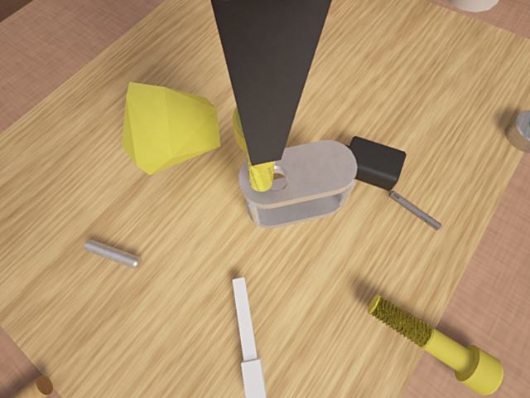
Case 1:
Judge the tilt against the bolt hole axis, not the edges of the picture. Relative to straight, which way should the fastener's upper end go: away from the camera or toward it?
Its upper end should go away from the camera.
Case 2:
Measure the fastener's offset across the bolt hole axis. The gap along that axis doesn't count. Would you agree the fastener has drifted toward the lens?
Yes
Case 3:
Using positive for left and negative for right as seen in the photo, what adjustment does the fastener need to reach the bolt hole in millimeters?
-9.8 mm
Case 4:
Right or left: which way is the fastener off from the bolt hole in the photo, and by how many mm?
Left, 9.8 mm
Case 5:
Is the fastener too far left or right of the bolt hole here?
left
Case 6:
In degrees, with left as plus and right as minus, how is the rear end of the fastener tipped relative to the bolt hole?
-3°
